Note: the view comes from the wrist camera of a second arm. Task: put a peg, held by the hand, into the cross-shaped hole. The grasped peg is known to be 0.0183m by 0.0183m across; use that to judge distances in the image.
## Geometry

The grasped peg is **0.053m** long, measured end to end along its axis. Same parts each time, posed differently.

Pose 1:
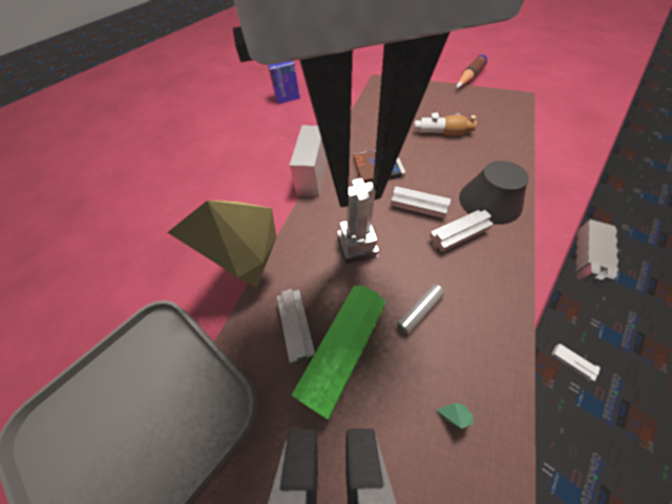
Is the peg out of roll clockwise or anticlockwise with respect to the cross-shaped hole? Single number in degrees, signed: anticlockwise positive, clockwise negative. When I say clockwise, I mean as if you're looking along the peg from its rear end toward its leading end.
0
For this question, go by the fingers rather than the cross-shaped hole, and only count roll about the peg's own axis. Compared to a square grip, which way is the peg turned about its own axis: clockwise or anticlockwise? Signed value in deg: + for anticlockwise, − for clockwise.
0
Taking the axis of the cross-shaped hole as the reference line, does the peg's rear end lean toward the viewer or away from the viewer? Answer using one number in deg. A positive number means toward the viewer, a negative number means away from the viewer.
0
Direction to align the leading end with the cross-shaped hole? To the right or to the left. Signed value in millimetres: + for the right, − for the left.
0
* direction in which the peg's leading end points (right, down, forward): [0.04, 0.46, 0.88]
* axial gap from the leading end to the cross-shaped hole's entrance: 0 mm

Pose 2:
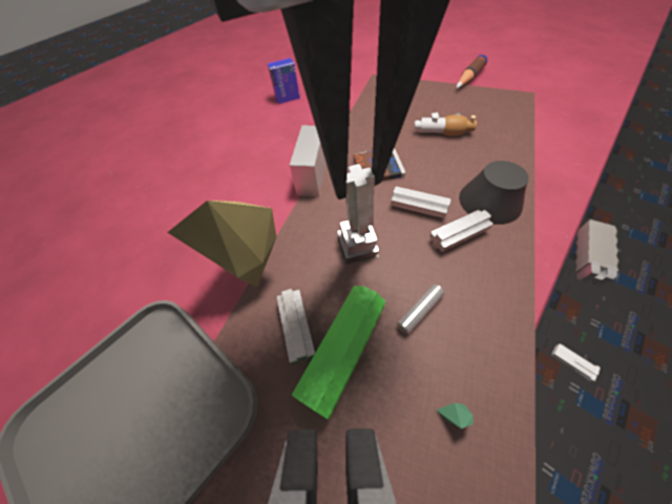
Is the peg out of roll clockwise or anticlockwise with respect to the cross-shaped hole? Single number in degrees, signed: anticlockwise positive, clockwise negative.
0
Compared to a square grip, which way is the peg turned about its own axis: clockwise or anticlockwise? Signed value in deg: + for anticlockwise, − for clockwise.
-11
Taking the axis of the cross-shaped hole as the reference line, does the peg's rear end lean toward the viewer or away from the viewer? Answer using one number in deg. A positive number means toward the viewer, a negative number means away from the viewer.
-1
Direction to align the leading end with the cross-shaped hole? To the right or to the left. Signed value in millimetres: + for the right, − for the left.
-2
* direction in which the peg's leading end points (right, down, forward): [0.11, 0.49, 0.87]
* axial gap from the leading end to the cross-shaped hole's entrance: 17 mm

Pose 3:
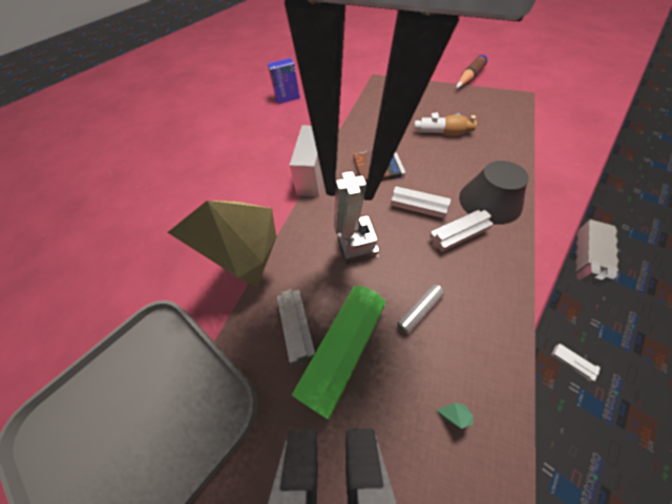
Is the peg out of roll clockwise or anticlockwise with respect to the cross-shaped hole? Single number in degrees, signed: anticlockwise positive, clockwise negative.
0
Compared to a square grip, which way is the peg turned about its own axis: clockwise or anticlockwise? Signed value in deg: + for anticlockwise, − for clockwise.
21
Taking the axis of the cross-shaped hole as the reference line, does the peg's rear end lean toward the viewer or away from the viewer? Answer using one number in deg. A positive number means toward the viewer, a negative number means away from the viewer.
-1
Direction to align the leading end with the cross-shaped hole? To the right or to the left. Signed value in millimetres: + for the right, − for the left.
10
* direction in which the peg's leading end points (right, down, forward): [-0.03, 0.48, 0.88]
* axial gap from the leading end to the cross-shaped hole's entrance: 10 mm

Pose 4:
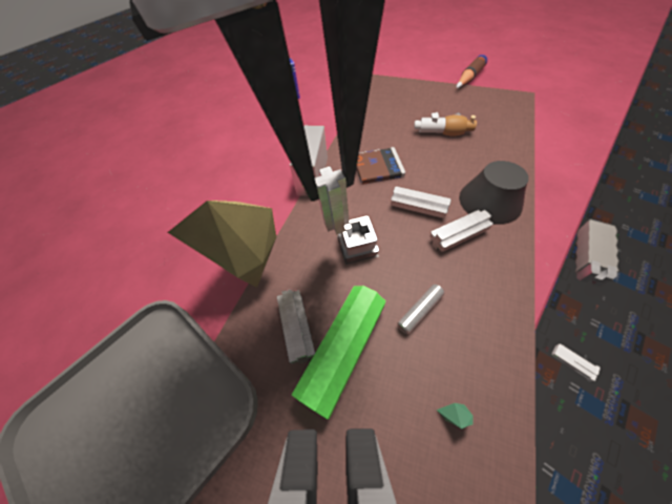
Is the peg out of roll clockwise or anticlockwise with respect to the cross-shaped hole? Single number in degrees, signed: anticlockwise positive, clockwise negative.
6
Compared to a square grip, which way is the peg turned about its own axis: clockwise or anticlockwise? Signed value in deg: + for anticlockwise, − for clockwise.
-4
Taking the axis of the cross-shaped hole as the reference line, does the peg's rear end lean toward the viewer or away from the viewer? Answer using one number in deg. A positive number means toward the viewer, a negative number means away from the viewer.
1
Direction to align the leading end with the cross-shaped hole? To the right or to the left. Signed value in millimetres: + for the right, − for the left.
17
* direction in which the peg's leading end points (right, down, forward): [0.09, 0.45, 0.89]
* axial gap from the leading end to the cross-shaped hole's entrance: 17 mm

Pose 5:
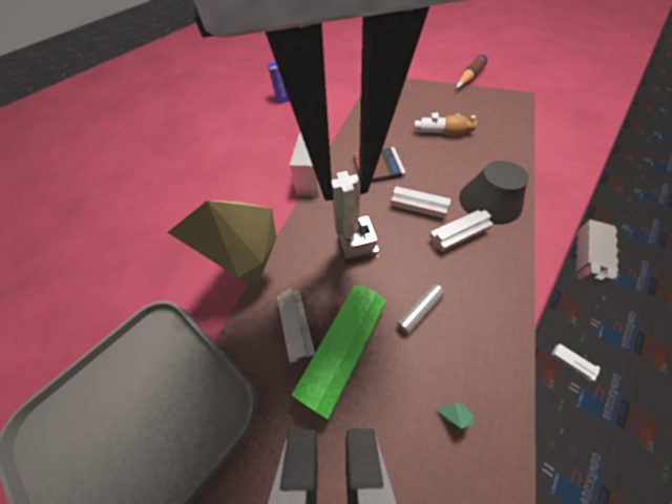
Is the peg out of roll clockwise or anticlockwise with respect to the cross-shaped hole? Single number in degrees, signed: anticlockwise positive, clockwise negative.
1
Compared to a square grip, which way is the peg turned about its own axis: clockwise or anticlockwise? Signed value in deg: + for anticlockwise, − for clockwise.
3
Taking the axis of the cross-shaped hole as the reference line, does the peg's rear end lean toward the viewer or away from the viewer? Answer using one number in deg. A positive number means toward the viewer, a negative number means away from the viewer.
-4
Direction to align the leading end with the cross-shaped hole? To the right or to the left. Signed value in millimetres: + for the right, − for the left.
10
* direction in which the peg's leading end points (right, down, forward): [0.05, 0.52, 0.85]
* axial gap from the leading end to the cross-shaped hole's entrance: 7 mm
